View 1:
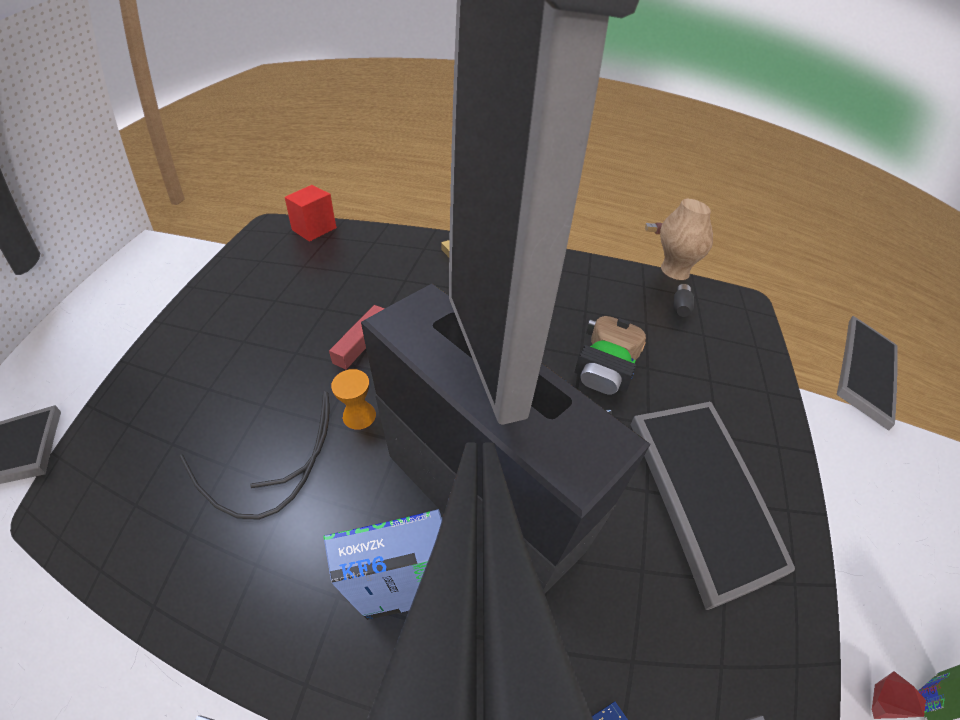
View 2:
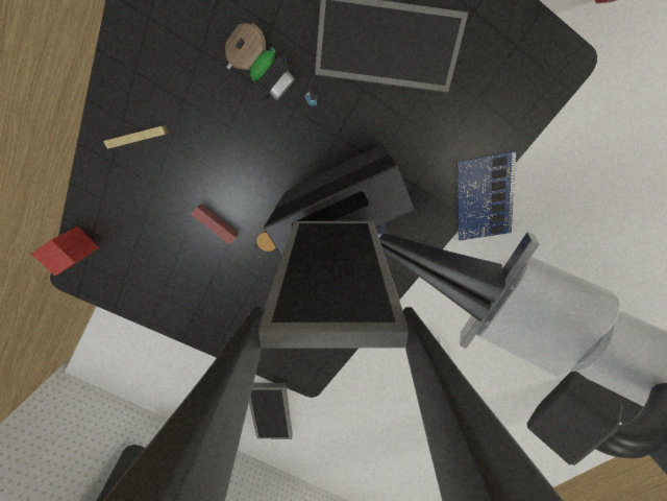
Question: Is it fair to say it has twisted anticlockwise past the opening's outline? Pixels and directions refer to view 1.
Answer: No
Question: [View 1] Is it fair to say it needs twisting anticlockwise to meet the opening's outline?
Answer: Yes
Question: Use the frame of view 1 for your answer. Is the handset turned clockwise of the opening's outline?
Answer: Yes.
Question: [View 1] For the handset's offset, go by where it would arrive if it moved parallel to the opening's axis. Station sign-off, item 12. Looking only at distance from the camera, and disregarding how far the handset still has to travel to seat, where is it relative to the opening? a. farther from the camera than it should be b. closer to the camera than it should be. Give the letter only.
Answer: b
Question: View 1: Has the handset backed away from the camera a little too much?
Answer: No
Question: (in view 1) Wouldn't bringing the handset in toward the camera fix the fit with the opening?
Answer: No
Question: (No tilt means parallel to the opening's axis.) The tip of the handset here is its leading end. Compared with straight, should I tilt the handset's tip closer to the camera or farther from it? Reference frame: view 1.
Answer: Closer to the camera.
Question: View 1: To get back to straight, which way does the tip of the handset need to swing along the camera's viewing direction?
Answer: Toward the camera
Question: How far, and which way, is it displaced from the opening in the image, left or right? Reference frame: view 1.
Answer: 5.5 mm left
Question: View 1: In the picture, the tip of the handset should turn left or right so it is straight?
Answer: right
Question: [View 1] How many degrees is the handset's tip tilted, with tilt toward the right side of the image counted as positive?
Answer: -2°
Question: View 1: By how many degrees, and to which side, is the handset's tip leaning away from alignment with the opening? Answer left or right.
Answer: 2 degrees, left
